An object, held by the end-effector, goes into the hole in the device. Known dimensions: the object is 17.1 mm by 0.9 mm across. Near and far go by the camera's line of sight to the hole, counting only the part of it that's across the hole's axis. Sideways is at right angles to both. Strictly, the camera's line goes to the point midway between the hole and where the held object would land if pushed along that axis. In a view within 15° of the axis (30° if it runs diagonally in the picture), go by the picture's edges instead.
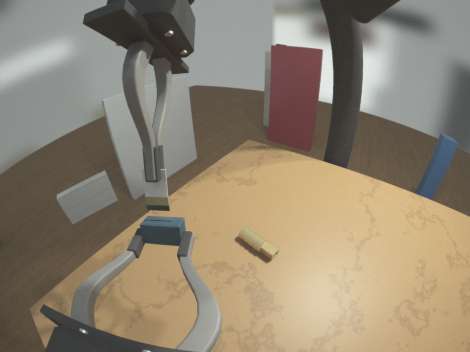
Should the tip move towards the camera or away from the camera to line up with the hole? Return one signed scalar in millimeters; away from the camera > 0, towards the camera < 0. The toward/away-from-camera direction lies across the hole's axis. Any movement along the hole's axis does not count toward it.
0.0

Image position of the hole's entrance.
[159, 220]

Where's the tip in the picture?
[158, 210]

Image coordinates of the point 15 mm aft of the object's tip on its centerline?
[155, 189]

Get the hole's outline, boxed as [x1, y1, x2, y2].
[148, 219, 171, 221]

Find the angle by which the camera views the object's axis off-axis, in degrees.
67°

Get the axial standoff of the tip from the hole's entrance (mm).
7.9 mm

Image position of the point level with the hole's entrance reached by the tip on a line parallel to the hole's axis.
[159, 220]
